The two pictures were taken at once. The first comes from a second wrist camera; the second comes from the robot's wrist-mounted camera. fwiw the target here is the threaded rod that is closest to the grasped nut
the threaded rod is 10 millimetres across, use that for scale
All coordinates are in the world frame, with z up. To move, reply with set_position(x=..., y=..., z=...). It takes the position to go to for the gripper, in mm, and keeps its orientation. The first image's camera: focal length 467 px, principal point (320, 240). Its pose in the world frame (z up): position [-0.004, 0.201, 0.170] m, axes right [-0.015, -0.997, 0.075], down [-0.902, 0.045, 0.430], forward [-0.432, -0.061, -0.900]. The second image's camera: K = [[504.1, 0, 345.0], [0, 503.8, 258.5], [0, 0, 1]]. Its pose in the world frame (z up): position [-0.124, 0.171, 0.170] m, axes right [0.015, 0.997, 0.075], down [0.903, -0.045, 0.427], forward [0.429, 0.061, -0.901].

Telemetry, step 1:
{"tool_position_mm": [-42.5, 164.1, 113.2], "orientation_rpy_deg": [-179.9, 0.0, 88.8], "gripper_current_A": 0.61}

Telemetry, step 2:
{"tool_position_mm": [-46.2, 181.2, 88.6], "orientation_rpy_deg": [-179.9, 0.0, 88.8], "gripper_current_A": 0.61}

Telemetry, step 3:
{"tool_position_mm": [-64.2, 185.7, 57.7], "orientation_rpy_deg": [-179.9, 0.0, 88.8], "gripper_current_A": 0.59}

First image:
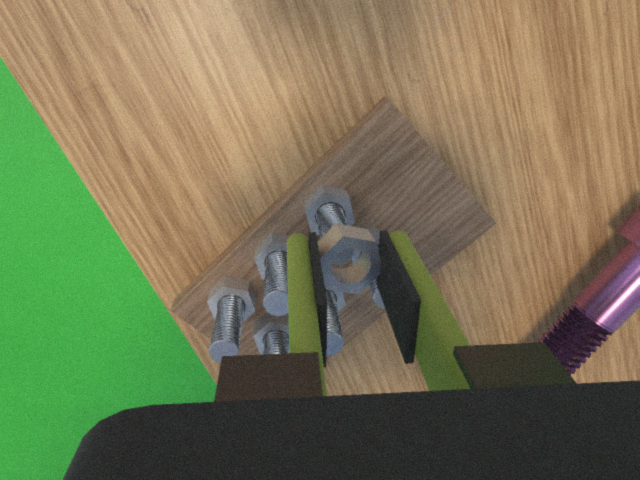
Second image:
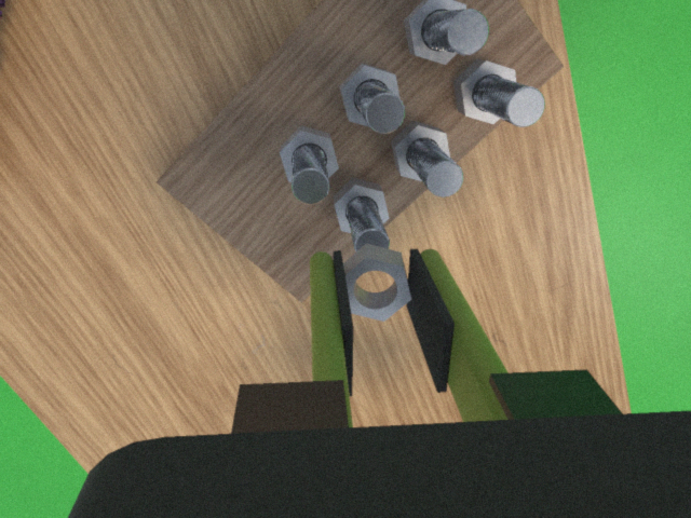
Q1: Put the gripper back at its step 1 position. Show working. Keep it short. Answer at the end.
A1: Now at [-64.2, 185.7, 57.7]
Move by [21.7, -21.6, 55.5]
x: -64.2 + 21.7 = -42.5
y: 185.7 - 21.6 = 164.1
z: 57.7 + 55.5 = 113.2
=> set_position(x=-42.5, y=164.1, z=113.2)

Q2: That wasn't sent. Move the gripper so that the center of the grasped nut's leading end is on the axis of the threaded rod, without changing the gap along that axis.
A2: set_position(x=-68.4, y=186.1, z=57.7)

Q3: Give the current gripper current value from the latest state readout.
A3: 0.59 A
